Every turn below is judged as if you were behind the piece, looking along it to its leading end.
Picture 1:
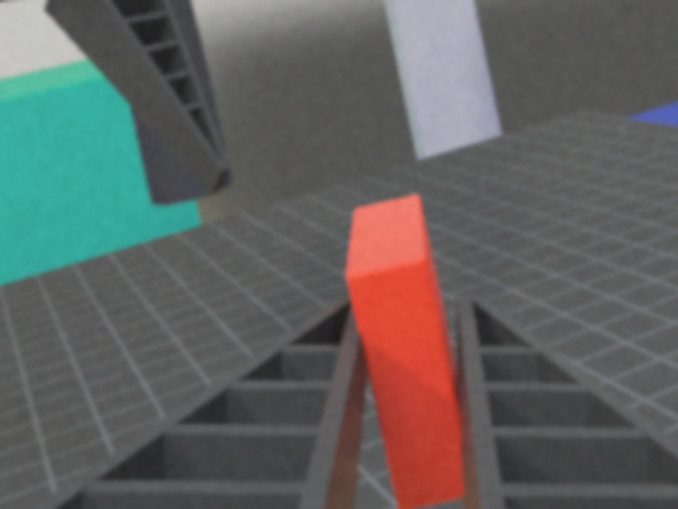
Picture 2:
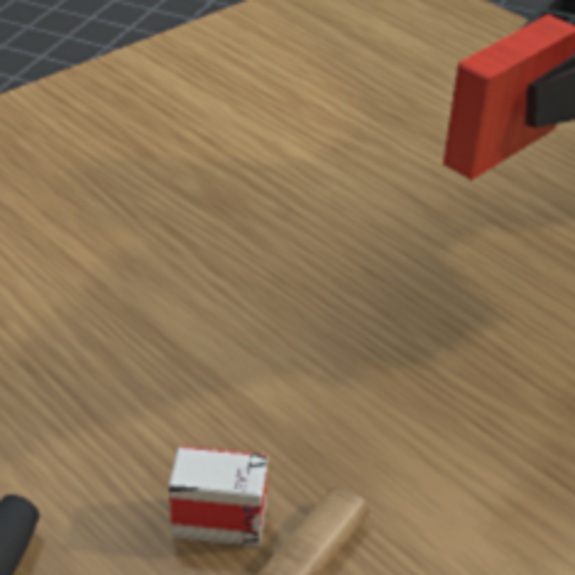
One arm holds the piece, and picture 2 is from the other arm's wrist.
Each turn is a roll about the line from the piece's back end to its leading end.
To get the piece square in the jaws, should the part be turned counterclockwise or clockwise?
Clockwise

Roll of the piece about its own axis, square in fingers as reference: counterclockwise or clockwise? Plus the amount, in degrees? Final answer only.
12.6° counterclockwise

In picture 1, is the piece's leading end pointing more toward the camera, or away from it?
Away
